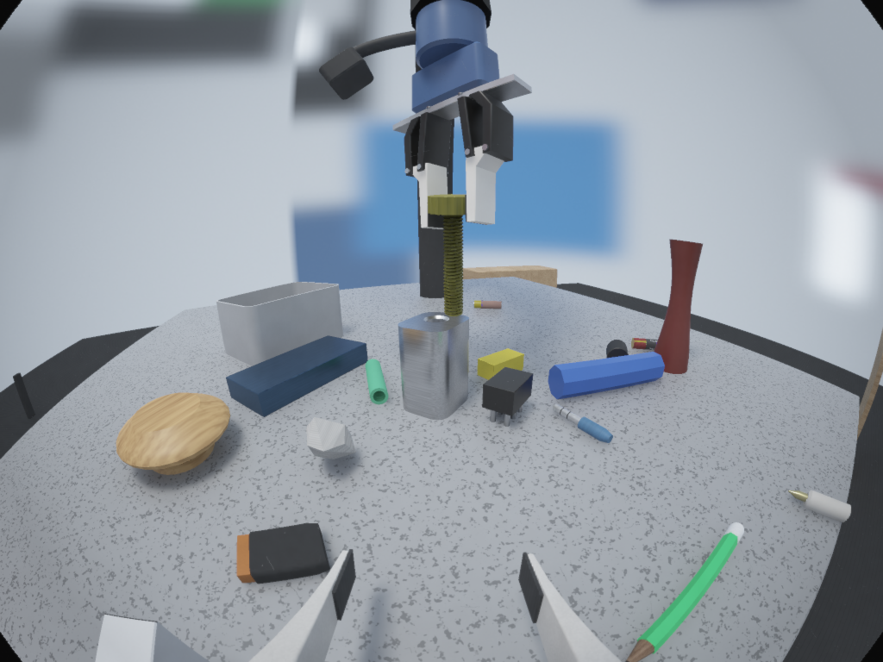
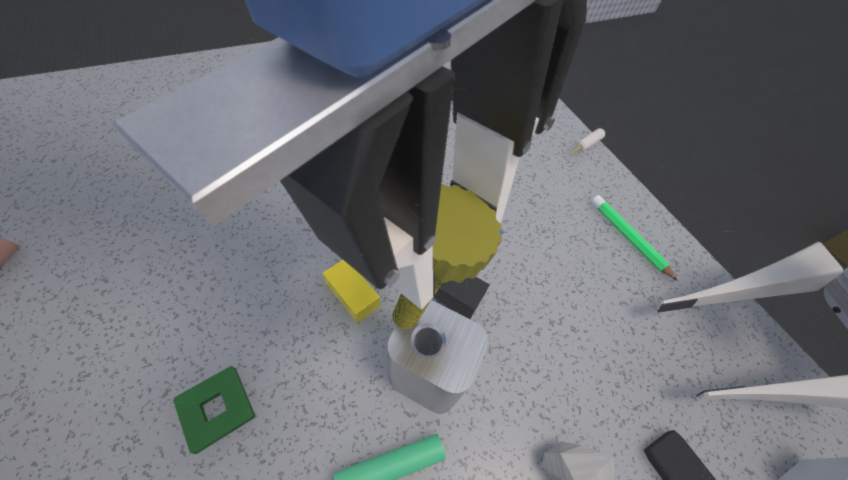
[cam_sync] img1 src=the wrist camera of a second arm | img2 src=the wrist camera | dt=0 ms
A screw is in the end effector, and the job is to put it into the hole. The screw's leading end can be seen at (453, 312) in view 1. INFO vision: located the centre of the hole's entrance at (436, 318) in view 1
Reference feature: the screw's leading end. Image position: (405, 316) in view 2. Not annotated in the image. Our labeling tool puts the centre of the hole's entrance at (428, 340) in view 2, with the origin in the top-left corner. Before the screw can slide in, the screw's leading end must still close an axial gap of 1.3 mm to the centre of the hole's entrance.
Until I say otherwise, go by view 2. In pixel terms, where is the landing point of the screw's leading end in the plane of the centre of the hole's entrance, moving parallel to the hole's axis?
(405, 317)
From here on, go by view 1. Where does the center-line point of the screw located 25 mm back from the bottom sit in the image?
(453, 284)
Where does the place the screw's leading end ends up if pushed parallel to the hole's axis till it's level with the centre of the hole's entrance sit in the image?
(453, 314)
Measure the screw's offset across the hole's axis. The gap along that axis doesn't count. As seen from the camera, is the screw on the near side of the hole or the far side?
far
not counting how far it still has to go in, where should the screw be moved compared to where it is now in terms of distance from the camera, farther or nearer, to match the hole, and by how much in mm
nearer, 13.1 mm
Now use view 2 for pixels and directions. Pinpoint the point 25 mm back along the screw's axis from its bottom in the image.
(414, 299)
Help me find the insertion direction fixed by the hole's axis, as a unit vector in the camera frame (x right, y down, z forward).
[-0.08, 0.55, 0.83]
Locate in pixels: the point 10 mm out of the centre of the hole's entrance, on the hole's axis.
(430, 334)
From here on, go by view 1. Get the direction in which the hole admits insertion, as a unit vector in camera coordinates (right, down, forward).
[0.02, 0.95, 0.30]
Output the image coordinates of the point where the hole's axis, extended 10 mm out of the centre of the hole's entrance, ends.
(436, 306)
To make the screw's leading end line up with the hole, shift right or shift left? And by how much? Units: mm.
13.9 mm left
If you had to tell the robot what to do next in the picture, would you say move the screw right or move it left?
I'd say move it left.
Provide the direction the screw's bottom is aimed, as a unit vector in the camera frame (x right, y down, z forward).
[0.02, 0.89, 0.45]
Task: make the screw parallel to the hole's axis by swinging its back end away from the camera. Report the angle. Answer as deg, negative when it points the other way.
9
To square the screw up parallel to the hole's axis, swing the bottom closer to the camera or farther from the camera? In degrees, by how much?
9° closer
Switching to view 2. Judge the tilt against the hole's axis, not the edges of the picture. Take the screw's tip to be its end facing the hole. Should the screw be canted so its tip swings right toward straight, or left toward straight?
Right
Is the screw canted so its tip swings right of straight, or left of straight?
Left
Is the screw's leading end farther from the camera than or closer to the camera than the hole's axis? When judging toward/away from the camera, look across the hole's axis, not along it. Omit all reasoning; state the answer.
farther
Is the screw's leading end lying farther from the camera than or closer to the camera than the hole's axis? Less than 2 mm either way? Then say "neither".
farther
